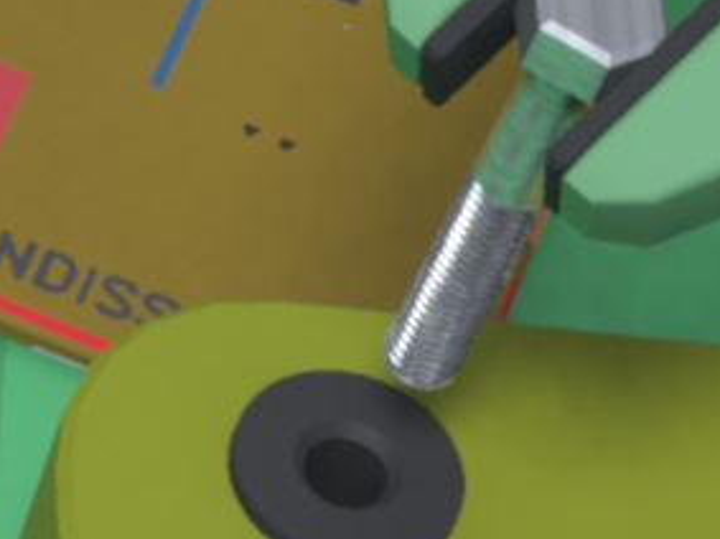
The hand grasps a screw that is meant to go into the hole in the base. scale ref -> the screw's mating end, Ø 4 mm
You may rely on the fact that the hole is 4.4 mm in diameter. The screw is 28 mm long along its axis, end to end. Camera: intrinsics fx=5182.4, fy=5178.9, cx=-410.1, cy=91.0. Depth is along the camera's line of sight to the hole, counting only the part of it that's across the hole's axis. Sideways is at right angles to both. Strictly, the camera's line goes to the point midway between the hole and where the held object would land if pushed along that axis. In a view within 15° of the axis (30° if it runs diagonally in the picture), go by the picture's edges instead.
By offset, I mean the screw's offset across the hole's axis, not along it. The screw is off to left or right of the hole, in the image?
Right
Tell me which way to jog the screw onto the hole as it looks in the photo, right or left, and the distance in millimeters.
Left, 1.1 millimeters
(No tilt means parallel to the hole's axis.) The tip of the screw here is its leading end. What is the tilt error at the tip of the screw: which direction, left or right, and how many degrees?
Left, 3°
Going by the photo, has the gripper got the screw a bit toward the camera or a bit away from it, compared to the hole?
A bit away from the camera, 3.0 mm.
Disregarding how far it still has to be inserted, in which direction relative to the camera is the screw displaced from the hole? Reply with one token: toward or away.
away
